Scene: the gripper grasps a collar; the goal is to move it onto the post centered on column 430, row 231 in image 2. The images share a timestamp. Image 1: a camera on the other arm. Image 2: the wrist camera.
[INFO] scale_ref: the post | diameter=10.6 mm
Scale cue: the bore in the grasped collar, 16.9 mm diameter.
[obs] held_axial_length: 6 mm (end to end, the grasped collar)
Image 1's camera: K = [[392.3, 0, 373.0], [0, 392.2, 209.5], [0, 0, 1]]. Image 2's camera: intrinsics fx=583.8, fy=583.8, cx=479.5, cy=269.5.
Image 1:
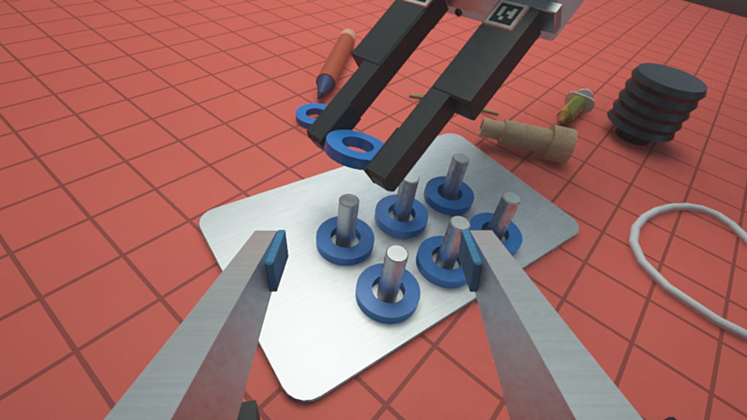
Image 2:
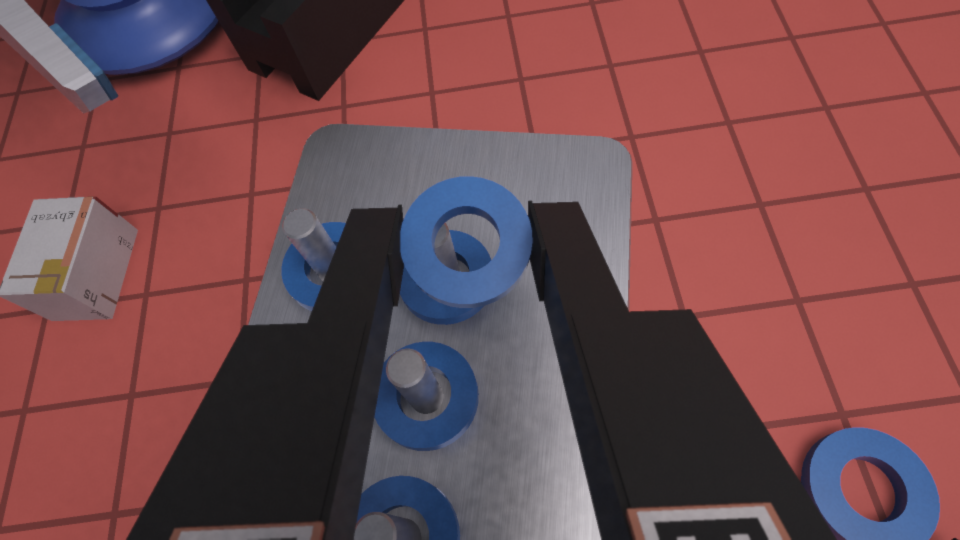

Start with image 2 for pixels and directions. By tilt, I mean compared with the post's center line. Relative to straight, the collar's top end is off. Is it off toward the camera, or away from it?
toward

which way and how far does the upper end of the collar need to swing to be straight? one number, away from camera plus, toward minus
+12°

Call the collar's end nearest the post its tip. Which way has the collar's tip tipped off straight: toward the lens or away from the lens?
Away from the lens, by 12°.

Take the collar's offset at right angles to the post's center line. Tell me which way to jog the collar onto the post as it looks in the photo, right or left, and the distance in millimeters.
Left, 8.6 millimeters

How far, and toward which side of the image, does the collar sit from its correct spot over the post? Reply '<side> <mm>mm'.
right 8.6mm

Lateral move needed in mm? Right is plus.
-8.6 mm

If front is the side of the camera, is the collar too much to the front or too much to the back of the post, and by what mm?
Too much to the front, 15.9 mm.

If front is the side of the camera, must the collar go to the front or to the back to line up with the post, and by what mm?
To the back, 15.9 mm.

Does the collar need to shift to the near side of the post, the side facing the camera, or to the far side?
far
